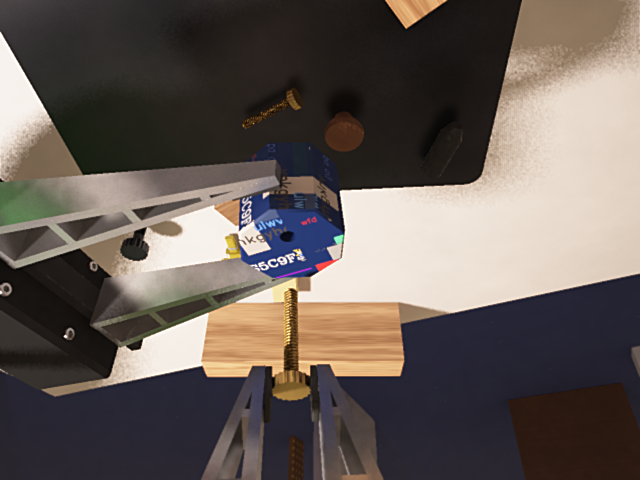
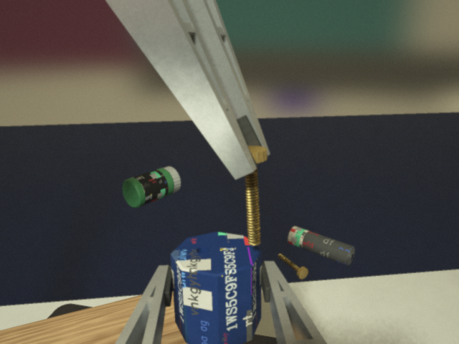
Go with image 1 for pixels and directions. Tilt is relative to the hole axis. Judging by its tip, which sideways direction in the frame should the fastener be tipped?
Left

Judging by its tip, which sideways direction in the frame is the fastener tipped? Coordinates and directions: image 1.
Right

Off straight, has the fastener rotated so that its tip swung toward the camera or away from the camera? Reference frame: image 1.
Away from the camera

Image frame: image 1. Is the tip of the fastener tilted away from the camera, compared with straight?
Yes

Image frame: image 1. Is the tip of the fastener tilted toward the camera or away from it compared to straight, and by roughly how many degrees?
Away from the camera, 2°

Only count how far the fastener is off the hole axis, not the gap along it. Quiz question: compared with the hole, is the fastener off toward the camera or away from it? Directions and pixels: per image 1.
Away from it

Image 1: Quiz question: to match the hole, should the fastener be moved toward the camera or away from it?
Toward it

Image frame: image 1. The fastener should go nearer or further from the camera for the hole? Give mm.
Nearer, 22.1 mm.
